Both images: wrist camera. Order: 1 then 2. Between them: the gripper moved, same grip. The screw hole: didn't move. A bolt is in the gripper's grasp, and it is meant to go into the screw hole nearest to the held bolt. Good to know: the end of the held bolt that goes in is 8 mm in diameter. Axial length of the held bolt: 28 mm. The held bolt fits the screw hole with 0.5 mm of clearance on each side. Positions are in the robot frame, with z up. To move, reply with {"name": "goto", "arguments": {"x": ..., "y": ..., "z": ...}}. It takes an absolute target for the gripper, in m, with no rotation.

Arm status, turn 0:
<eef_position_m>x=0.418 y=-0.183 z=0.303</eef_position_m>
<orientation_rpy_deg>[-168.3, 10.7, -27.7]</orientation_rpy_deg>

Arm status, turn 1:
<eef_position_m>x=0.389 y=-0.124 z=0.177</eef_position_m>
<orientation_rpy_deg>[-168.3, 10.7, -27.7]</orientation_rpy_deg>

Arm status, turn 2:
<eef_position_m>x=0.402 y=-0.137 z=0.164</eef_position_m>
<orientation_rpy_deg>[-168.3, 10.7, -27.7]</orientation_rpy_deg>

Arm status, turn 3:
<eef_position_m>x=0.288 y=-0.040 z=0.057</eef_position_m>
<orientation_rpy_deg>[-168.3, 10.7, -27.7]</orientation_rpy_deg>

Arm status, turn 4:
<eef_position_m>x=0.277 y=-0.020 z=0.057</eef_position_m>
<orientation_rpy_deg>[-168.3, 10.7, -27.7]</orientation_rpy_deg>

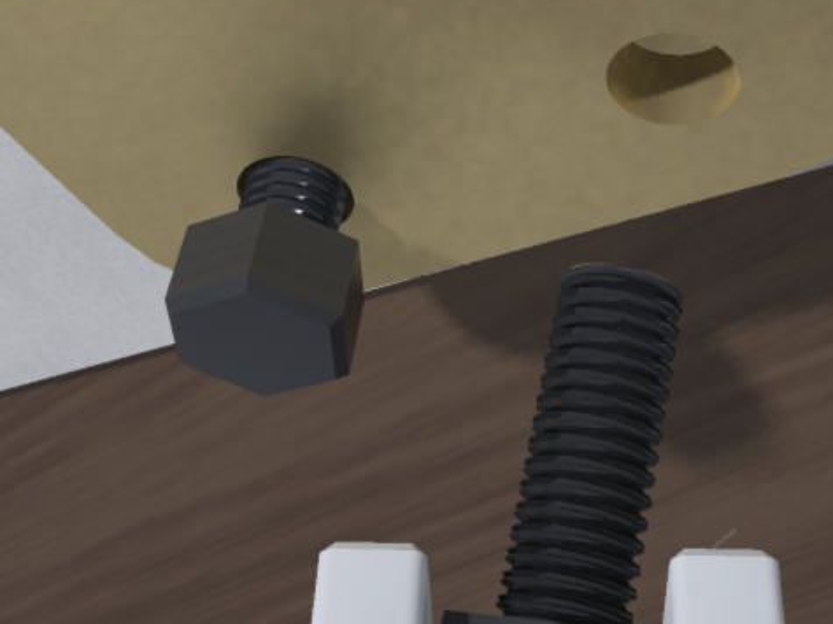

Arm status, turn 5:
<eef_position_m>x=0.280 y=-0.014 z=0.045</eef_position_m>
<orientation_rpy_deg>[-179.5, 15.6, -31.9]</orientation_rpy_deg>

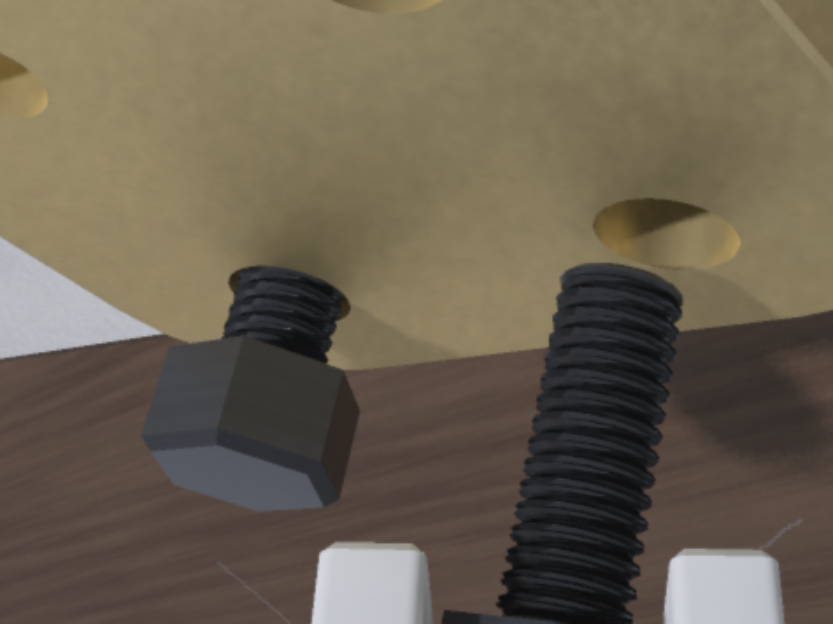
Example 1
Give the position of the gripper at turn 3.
x=0.288 y=-0.040 z=0.057
